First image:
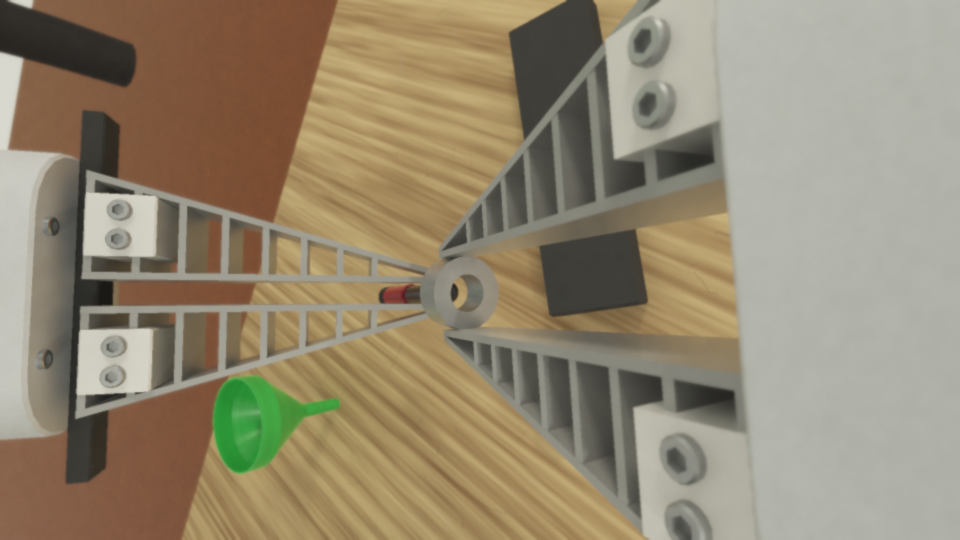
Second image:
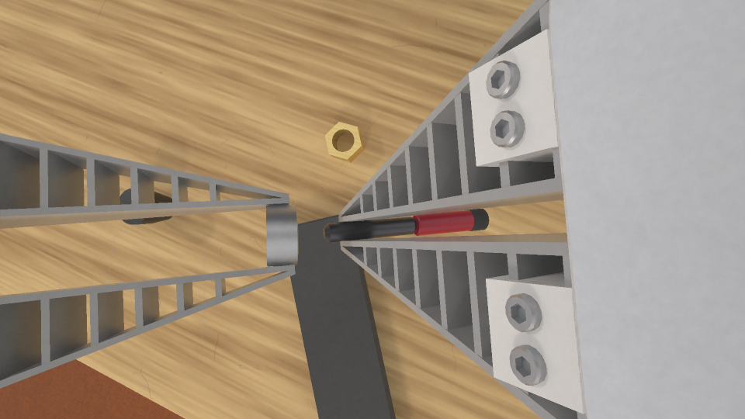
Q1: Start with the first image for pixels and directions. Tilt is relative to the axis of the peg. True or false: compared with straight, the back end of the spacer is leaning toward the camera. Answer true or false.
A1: false
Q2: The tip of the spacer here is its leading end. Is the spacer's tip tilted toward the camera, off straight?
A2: Yes.
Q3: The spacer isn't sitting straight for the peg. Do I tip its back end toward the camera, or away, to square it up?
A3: Toward
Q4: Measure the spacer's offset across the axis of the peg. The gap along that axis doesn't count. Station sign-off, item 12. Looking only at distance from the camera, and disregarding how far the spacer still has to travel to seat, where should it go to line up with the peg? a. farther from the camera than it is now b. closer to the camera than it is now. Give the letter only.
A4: a
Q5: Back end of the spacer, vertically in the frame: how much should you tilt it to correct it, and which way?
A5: 3.3°, up
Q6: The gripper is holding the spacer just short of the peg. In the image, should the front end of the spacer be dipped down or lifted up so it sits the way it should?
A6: down
